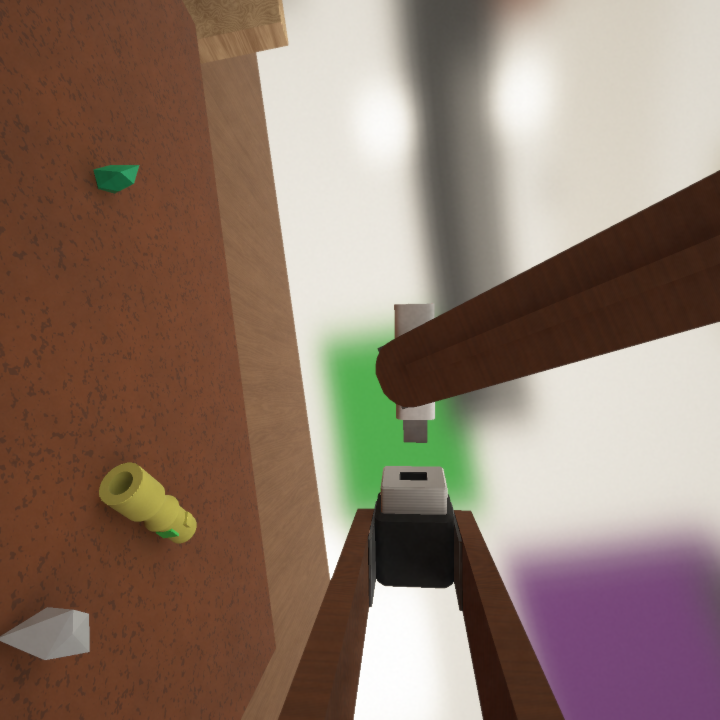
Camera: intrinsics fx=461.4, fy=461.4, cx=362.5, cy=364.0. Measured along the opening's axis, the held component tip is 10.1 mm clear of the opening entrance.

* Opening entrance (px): (413, 476)
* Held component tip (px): (415, 440)
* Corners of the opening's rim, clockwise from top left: (400, 472), (425, 472), (426, 480), (400, 479)
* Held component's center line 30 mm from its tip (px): (414, 306)
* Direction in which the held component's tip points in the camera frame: [0.03, 0.99, 0.15]
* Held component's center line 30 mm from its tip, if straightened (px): (414, 306)
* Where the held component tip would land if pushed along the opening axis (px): (416, 482)
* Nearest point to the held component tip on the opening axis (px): (412, 435)

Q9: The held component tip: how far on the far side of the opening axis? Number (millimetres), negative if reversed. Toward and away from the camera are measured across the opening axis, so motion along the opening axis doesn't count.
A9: -3.8

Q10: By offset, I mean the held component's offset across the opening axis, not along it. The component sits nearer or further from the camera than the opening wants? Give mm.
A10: Nearer, 3.8 mm.

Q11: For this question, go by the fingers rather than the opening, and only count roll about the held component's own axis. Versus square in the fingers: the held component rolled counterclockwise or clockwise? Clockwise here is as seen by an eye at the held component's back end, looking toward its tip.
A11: Counterclockwise

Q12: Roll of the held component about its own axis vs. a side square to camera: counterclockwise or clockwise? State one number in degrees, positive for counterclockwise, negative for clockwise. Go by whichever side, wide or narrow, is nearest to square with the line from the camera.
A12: -1.8

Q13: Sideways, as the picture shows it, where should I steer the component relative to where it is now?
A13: Further left

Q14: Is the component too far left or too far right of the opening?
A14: right
